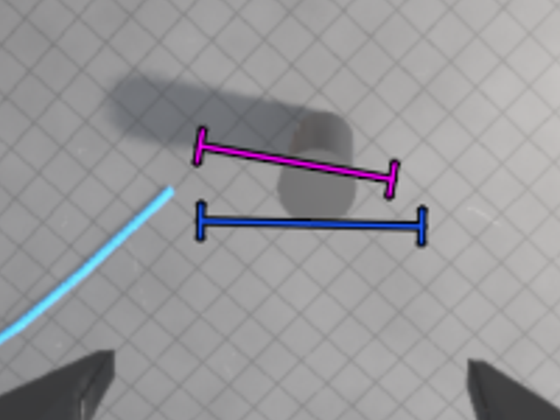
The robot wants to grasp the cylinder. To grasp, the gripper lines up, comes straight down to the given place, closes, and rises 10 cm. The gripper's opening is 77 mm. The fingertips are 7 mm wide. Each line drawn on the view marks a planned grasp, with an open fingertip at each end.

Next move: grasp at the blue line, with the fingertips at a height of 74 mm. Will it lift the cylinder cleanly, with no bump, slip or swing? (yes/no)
no
